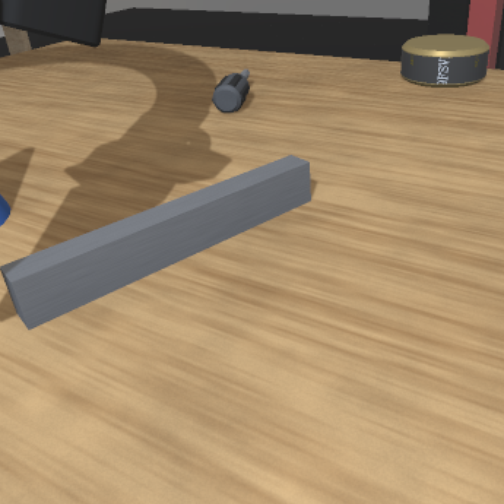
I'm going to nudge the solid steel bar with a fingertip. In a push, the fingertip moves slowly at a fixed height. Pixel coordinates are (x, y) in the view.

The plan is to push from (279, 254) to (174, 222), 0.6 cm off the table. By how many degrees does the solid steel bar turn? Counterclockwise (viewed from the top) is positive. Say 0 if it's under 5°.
22
